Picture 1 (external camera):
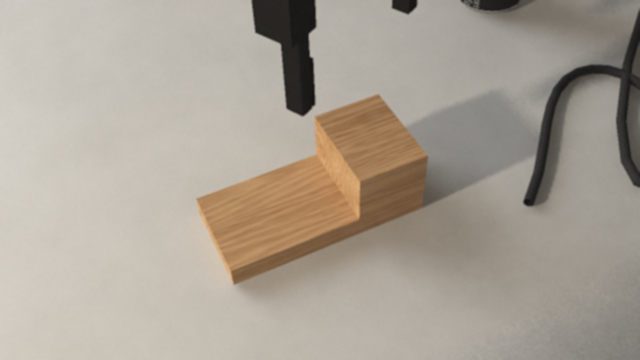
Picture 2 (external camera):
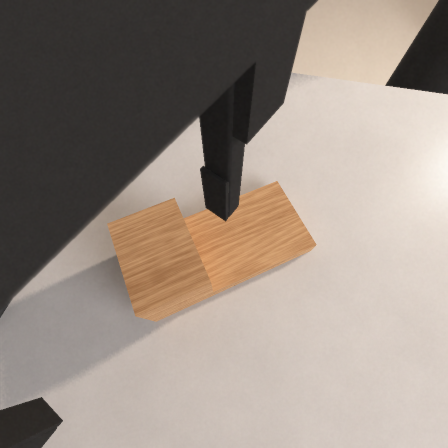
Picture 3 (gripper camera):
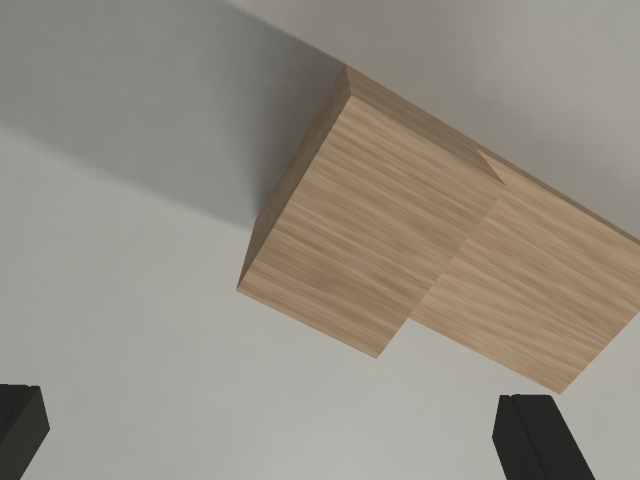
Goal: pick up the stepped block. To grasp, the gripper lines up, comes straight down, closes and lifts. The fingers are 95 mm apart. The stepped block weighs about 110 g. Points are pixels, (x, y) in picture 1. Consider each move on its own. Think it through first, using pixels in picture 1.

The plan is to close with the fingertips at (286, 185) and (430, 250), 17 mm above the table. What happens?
Way in: clear.
The fingers overlap it by 30 mm from their tips.
They meet a corner or a slope.
That's too steep for friction to hold.
Answer: It slips out as the fingers close.

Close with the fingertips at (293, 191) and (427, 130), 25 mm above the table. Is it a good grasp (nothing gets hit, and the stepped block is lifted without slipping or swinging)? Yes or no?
Way in: clear.
The fingers overlap it by 22 mm from their tips.
Width at the pads: 43 mm
Once gripped, the pads press on it about 5° from head-on.
Weight: about 110 g
Center of mass: (336, 181), 22 mm horizontally from the middle of where it's gripped
The pads can hold that.
Answer: Yes

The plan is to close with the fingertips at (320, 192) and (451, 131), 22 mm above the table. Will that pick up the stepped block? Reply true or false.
Way in: clear.
The fingers overlap it by 25 mm from their tips.
Width at the pads: 43 mm
Once gripped, the pads press on it head-on.
Weight: about 110 g
Center of mass: (336, 181), 22 mm horizontally from the middle of where it's gripped
The pads can hold that.
Answer: true
